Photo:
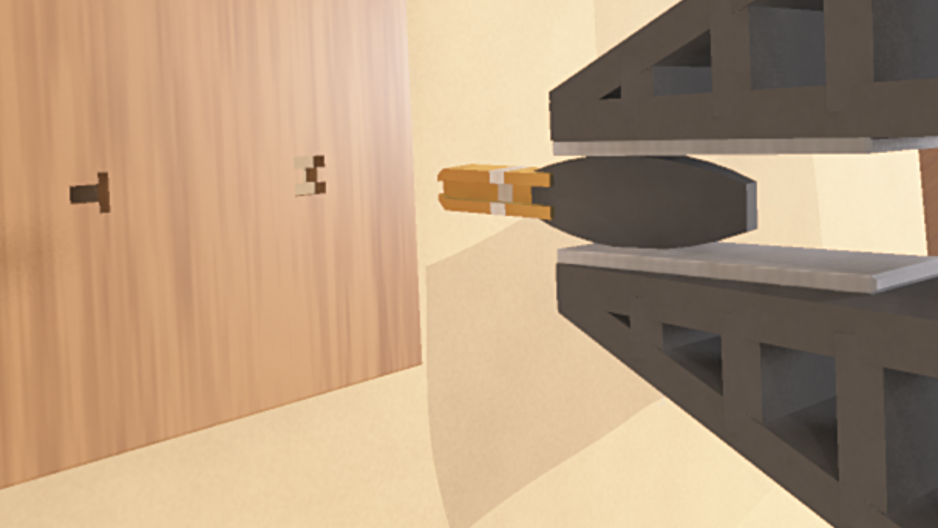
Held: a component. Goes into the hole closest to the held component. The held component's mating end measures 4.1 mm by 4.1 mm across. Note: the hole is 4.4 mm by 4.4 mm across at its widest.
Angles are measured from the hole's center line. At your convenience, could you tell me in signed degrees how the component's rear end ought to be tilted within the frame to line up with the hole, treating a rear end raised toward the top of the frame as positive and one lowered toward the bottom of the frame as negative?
+3°
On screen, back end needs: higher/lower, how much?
Higher, 3°
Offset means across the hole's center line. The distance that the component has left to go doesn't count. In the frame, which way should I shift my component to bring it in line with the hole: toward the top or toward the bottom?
top
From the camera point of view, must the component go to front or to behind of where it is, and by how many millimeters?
To behind, 0.7 mm
